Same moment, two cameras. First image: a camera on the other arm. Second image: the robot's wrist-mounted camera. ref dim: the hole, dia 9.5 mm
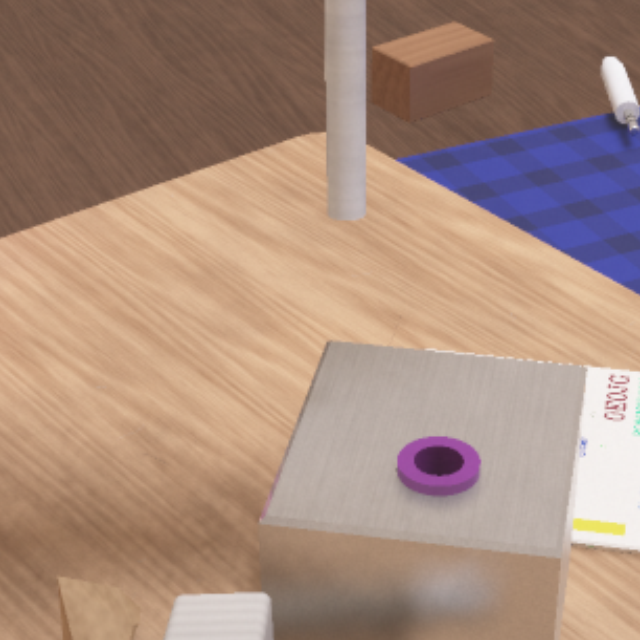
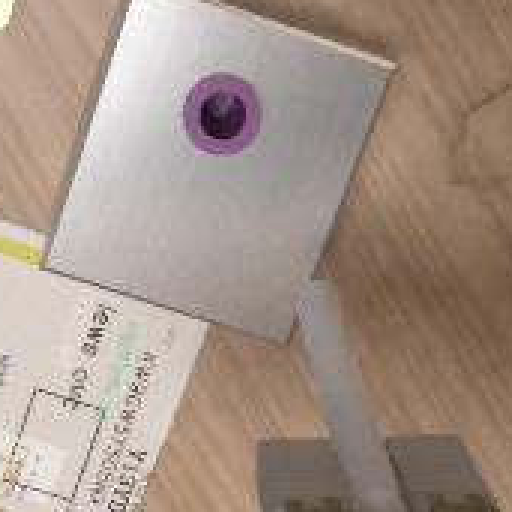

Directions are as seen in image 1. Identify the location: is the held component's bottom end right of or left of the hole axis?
Left

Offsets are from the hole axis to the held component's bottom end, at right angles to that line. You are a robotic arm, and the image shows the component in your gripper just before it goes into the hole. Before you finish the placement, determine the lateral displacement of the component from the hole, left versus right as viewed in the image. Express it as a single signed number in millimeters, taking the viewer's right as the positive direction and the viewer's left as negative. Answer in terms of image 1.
-18 mm

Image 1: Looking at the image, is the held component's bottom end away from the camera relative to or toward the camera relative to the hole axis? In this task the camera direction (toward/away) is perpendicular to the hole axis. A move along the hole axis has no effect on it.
Away

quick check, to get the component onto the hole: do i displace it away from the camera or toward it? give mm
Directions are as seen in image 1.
toward the camera, 23 mm

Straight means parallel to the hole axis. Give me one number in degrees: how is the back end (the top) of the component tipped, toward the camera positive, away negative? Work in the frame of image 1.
-8°

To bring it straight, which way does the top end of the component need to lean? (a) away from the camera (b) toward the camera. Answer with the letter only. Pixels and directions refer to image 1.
b

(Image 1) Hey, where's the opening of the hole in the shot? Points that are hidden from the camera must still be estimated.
x=438, y=460

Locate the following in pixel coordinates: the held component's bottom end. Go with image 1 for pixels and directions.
x=346, y=213

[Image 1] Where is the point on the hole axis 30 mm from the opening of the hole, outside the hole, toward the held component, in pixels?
x=443, y=325

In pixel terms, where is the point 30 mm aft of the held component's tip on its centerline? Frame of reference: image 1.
x=345, y=54

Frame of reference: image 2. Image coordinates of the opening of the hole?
x=222, y=115

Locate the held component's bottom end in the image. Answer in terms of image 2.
x=315, y=298

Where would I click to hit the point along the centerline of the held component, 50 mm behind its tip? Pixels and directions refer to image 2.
x=356, y=441

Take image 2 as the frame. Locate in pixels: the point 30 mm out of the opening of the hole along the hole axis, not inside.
x=235, y=141

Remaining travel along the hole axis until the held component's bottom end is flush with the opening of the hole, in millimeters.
40 mm

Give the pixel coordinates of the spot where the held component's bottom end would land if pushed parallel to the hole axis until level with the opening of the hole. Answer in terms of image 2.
x=287, y=243

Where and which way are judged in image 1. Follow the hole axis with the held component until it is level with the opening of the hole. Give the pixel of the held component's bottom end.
x=347, y=389
